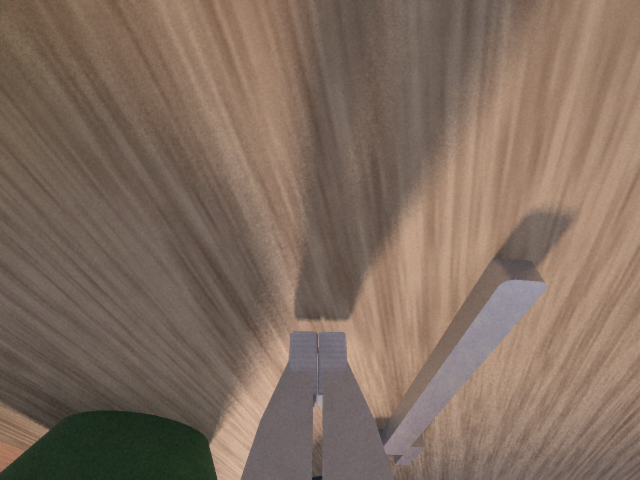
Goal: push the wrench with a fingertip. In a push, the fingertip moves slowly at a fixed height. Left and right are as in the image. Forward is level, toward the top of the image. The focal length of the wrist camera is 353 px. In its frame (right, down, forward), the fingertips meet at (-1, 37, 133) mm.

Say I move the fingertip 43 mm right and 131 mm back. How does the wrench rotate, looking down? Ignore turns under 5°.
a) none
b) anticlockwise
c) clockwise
b
